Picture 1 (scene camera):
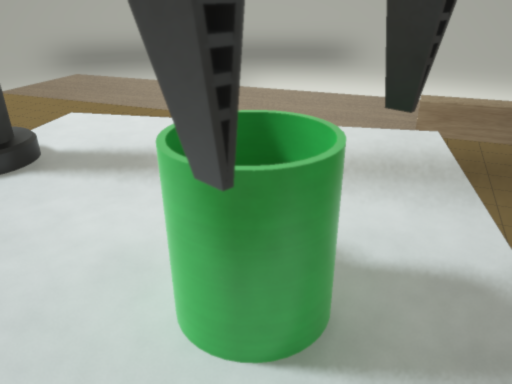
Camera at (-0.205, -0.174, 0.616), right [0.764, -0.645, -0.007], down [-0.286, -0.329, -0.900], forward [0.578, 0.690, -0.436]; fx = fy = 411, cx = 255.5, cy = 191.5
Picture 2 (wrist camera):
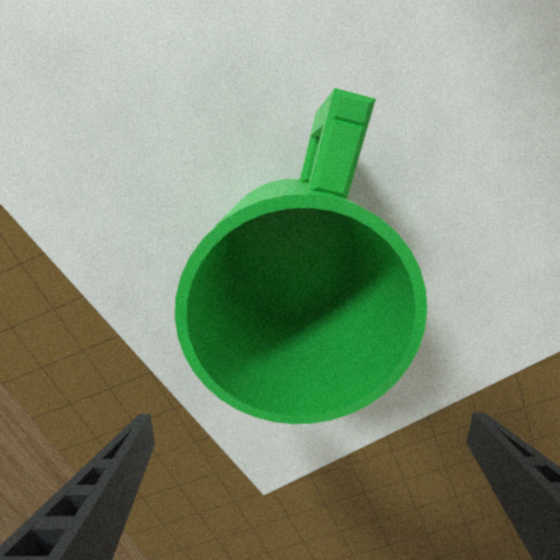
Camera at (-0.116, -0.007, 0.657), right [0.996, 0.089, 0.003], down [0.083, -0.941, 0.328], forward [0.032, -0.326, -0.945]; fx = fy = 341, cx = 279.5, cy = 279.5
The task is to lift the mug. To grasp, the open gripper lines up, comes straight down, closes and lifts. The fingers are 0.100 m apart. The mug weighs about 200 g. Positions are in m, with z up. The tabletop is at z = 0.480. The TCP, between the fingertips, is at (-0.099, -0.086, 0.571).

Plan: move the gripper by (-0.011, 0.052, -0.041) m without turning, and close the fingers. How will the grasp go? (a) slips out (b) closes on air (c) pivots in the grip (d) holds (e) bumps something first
d

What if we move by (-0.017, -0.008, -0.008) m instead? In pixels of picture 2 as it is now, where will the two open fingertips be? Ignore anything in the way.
(111, 428) and (402, 426)

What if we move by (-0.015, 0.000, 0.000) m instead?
(105, 426) and (423, 425)

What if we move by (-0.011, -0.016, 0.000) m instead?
(119, 464) and (423, 463)

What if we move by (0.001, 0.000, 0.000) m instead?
(155, 429) and (471, 428)

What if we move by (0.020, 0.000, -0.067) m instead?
(239, 333) and (437, 332)

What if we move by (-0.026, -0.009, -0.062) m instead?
(144, 346) and (346, 345)

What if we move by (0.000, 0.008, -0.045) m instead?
(188, 337) and (419, 336)

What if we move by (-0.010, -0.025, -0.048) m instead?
(169, 393) and (381, 392)
